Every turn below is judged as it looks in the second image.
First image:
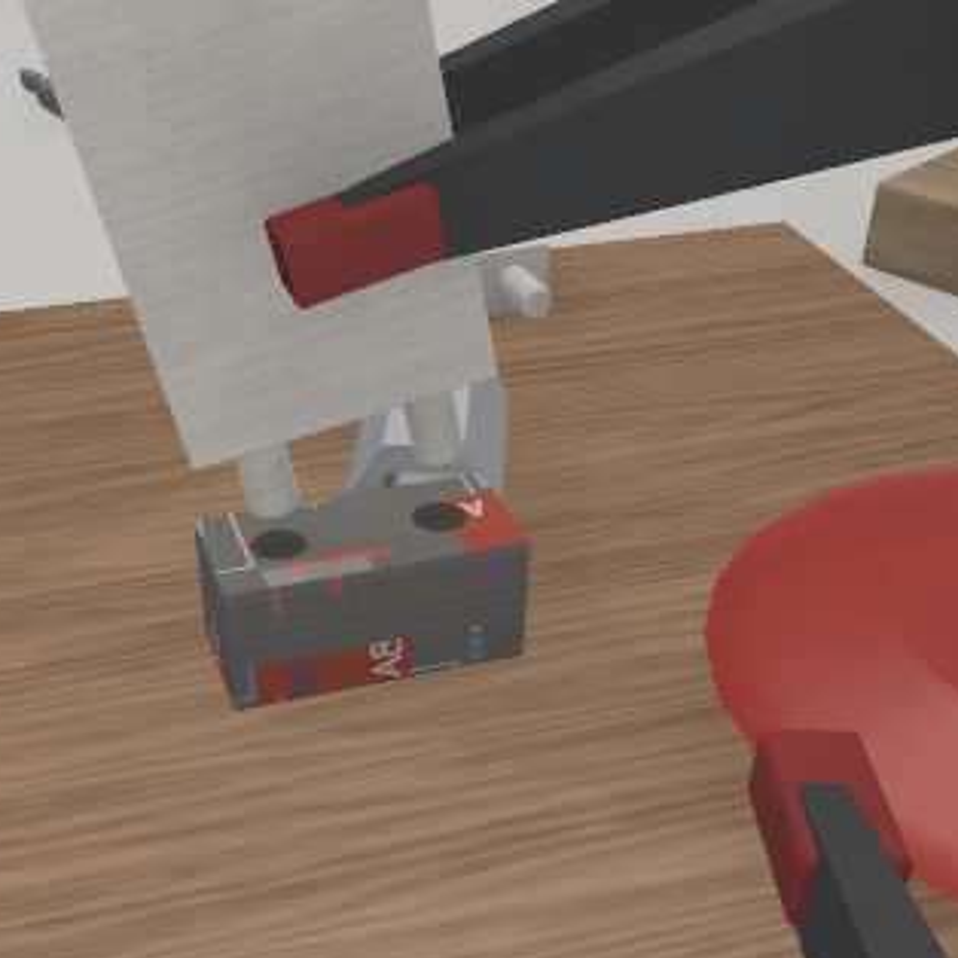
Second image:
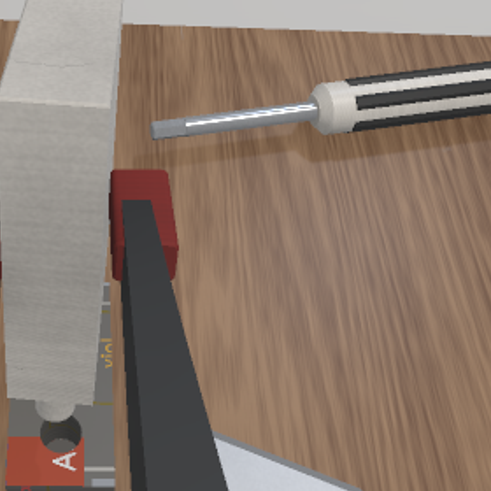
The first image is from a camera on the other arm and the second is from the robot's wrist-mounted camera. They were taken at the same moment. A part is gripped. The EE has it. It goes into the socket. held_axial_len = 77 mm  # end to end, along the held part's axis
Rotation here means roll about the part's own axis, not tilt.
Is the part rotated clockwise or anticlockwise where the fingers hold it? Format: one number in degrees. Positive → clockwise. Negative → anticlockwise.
+5
